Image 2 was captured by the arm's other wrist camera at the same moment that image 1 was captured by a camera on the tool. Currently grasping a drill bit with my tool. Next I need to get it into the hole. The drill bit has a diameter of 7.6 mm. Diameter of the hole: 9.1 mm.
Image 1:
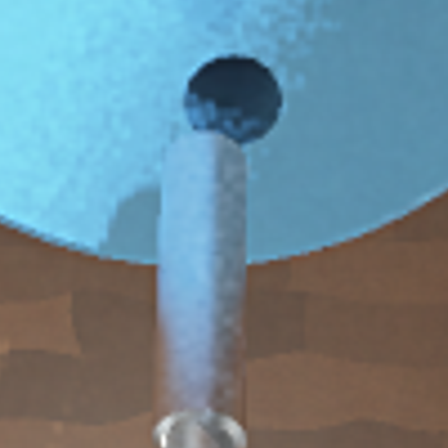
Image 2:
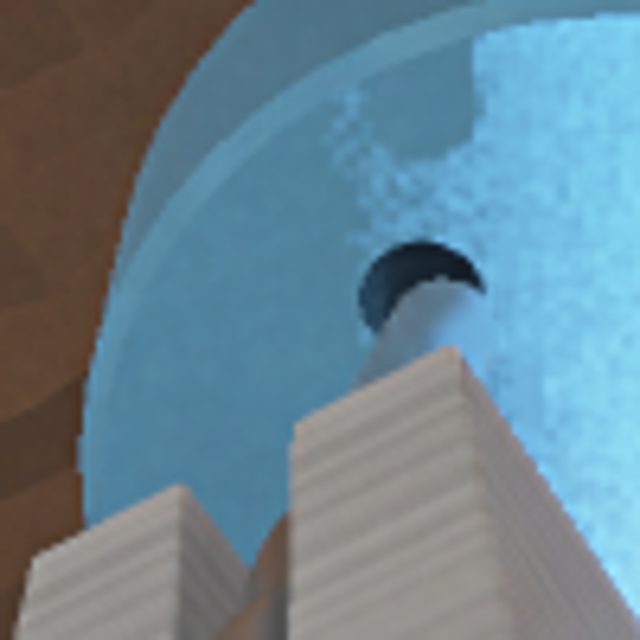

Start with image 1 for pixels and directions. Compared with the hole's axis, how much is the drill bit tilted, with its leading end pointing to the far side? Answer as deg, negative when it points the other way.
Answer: -14

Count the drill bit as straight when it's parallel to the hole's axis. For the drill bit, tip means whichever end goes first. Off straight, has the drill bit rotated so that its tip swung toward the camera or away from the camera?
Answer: Toward the camera

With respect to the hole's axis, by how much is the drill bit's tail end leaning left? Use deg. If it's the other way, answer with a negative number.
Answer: 1

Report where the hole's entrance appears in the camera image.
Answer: (232, 101)

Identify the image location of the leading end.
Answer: (204, 159)

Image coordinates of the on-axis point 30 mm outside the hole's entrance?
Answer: (237, 264)

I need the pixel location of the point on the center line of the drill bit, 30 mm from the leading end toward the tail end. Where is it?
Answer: (199, 409)

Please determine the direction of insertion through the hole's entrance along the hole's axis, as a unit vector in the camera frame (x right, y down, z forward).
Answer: [0.00, -0.66, 0.75]

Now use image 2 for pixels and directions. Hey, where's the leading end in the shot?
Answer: (445, 331)

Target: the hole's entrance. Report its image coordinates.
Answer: (422, 298)

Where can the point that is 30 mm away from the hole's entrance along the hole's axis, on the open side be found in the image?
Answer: (415, 507)

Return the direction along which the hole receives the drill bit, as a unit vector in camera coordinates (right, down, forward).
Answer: [0.04, -0.55, 0.84]

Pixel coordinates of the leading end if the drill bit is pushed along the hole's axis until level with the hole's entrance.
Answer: (446, 271)

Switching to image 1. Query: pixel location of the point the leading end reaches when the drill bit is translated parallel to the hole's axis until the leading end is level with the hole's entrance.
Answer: (204, 111)
